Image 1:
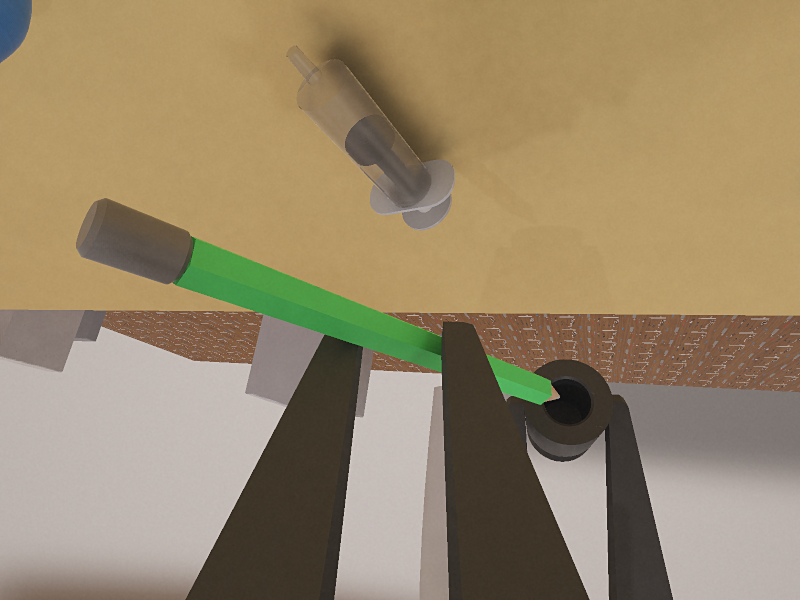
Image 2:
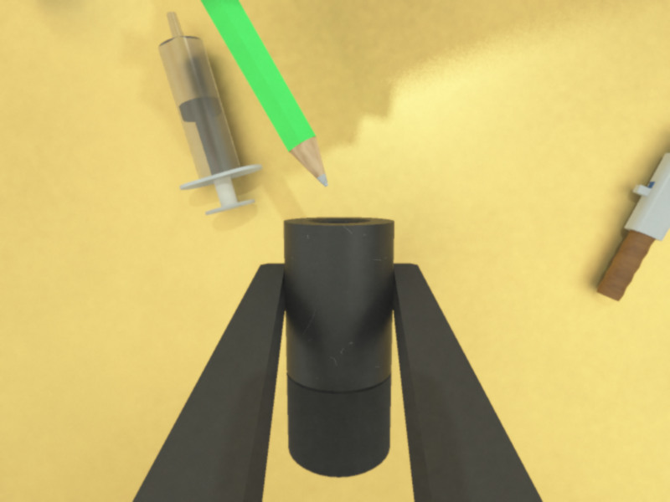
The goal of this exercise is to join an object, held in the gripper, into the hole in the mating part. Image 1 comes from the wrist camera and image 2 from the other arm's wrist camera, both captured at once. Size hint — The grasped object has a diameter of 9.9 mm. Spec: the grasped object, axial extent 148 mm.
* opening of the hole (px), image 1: (567, 400)
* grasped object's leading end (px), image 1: (558, 396)
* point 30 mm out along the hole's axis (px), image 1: (572, 381)
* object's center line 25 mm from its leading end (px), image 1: (520, 382)
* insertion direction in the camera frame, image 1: [0.23, 0.37, 0.90]
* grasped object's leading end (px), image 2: (326, 186)
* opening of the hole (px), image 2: (339, 220)
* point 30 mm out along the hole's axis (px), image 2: (338, 110)
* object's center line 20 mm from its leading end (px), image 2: (289, 121)
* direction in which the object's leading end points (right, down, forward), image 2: [0.50, 0.86, 0.13]
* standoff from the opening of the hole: 9.7 mm
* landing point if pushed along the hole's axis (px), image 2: (326, 220)
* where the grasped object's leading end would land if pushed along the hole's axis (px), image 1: (557, 402)

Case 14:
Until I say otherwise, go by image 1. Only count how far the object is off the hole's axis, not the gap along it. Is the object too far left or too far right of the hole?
left

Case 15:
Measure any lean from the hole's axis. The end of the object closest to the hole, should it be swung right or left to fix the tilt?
It should be swung left.

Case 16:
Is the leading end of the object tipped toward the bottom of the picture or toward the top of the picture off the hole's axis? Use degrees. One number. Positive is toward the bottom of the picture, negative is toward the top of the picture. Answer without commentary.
2

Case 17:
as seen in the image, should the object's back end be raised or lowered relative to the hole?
it should be lowered.

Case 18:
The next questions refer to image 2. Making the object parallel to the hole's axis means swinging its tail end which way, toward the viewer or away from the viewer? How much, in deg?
toward, 1 deg

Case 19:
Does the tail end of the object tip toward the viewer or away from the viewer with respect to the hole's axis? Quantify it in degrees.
away, 1 deg
